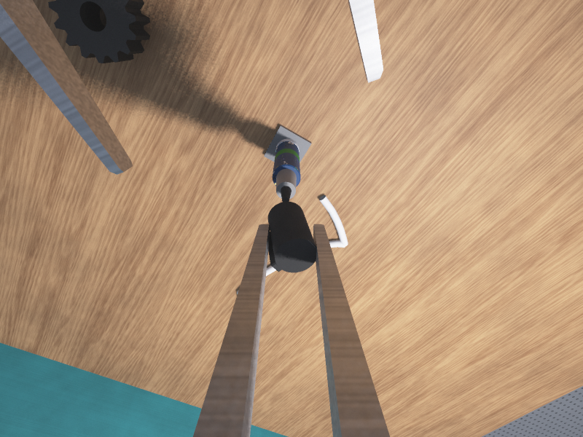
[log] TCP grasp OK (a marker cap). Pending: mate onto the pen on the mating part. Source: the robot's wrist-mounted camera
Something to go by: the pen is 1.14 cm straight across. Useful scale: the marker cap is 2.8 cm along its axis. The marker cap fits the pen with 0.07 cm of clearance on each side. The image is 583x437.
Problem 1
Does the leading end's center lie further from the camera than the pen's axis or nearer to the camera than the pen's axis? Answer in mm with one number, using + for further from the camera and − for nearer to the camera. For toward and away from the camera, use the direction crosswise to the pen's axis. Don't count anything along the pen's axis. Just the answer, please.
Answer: 1.6

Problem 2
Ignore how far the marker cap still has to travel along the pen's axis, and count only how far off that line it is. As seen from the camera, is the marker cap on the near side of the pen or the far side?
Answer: far

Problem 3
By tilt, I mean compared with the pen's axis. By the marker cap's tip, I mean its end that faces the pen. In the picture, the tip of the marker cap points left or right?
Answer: left

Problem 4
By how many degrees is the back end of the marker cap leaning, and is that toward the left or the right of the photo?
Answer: 9°, toward the right.
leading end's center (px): [285, 217]
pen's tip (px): [285, 200]
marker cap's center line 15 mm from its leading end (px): [291, 236]
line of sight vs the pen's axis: 27°
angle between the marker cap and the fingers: 9°
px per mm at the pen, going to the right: 2.0
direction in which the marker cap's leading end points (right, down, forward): [-0.16, -0.53, 0.83]
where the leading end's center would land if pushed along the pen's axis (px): [286, 203]
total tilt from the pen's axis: 9°
